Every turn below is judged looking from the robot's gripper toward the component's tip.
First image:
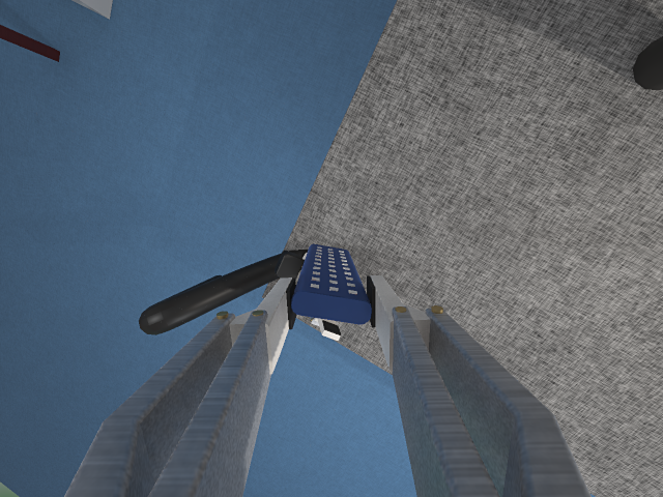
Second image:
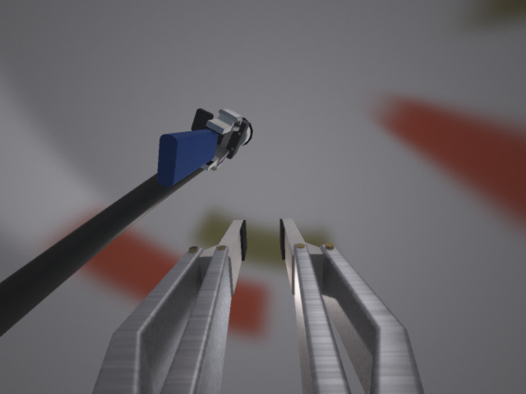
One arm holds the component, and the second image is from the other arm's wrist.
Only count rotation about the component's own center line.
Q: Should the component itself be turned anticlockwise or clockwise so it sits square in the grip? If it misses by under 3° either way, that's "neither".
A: Anticlockwise
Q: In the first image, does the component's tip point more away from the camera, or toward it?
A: Away
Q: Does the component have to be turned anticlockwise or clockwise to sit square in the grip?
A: Anticlockwise
